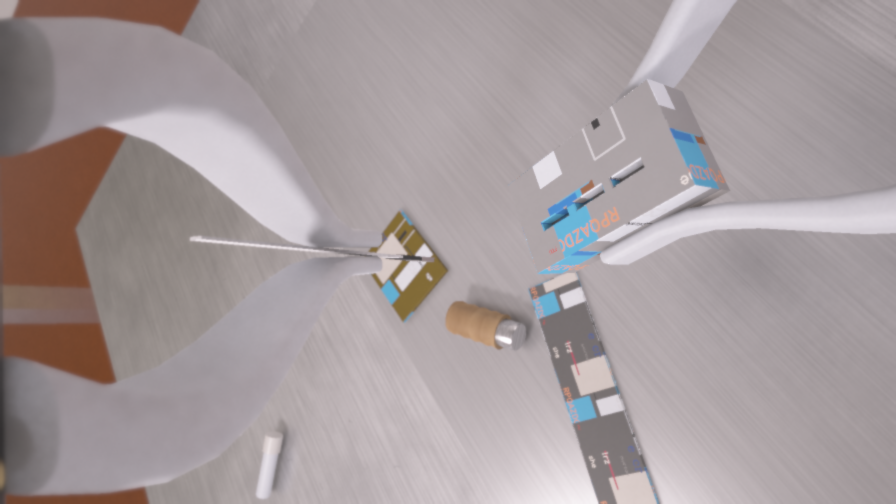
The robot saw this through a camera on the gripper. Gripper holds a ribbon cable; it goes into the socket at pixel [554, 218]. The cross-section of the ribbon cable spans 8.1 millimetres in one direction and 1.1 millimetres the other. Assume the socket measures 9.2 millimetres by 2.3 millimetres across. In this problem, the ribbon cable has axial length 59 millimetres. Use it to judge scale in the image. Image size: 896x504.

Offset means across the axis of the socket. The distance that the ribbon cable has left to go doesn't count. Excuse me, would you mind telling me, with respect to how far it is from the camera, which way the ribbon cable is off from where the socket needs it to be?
Too far from the camera
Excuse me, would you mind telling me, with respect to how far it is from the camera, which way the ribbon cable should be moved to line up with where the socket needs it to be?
Nearer the camera
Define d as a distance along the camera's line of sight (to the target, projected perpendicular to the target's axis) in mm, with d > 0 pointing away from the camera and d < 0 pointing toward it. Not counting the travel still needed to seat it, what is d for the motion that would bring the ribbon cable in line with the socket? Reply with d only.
-22
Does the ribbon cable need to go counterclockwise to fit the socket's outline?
Yes
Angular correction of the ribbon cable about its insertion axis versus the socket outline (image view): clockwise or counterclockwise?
counterclockwise
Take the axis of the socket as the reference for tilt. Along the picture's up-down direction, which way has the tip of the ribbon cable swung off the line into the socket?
Downward
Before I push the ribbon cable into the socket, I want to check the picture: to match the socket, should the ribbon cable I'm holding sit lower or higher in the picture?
higher
